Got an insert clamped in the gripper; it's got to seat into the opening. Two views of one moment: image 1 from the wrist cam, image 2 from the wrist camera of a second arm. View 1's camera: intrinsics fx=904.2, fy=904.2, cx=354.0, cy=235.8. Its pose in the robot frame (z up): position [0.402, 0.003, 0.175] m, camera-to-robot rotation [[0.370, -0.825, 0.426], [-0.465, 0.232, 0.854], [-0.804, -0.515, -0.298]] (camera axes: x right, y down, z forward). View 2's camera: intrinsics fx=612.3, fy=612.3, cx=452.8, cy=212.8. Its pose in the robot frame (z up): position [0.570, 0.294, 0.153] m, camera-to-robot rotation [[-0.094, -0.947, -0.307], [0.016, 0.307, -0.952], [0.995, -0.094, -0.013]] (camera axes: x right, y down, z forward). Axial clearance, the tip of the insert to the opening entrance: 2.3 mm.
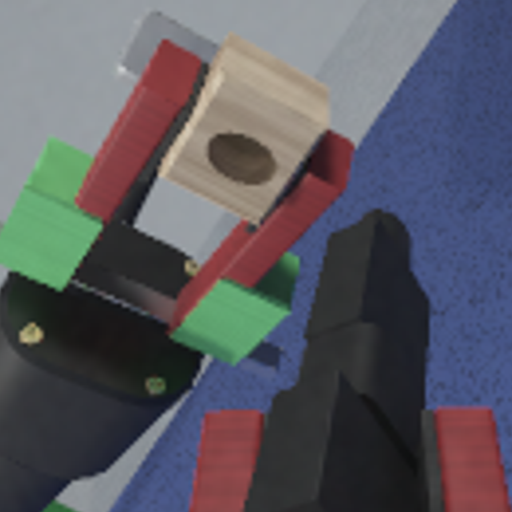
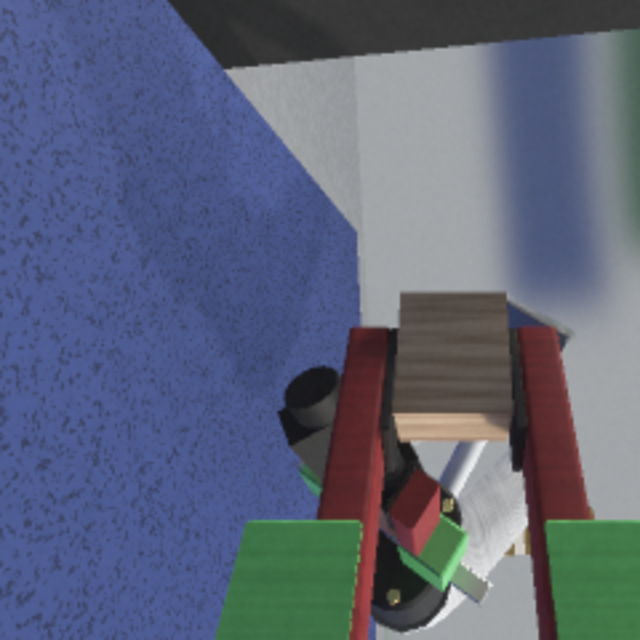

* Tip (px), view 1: [386, 235]
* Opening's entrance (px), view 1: [241, 159]
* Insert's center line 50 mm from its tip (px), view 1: [361, 400]
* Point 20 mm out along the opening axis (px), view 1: [233, 213]
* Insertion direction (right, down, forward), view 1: [-0.02, -0.57, 0.82]
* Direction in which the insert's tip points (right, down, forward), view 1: [0.11, -0.55, 0.83]
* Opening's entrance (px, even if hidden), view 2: [451, 387]
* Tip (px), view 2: [311, 386]
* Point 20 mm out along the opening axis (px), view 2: [451, 414]
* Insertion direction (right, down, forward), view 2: [0.00, -0.60, -0.80]
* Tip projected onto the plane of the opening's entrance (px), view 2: [309, 383]
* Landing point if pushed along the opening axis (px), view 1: [385, 229]

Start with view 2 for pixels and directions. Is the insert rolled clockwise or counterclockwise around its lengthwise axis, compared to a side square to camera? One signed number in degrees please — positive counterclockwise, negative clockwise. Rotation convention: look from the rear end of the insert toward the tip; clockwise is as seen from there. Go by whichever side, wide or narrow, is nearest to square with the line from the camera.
12

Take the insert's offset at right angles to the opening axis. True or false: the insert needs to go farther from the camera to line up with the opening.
False

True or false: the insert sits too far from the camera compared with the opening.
True

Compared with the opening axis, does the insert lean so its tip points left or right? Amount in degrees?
Left, 6°

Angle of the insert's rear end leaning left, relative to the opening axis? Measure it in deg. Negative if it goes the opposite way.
-6

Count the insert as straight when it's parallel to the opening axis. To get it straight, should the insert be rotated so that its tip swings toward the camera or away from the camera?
Toward the camera

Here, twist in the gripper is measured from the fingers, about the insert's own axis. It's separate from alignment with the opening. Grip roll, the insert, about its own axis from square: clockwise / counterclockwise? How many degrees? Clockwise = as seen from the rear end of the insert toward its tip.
Counterclockwise, 29°

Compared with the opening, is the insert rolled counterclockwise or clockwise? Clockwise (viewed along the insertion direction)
Clockwise

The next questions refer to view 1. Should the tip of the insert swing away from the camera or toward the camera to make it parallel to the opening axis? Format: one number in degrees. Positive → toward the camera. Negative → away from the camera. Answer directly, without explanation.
1
